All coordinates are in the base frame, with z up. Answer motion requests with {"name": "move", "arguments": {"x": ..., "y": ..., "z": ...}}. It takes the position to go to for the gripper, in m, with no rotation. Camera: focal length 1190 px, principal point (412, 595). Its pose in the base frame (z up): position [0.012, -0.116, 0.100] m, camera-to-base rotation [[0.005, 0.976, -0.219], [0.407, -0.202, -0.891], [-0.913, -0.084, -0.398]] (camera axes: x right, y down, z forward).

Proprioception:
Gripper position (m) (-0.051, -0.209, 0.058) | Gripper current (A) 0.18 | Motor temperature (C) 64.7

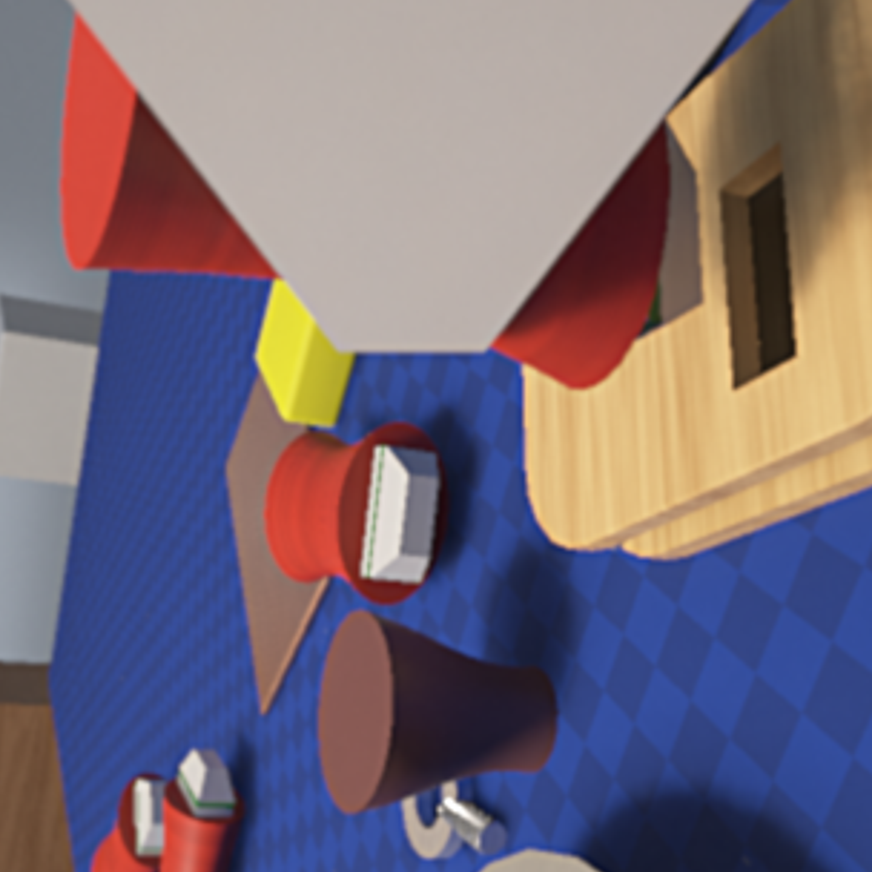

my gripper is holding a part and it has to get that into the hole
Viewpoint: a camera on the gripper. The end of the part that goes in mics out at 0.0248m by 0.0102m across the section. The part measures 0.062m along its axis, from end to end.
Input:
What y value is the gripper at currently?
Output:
-0.209
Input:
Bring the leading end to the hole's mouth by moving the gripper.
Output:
{"name": "move", "arguments": {"x": -0.051, "y": -0.209, "z": 0.048}}
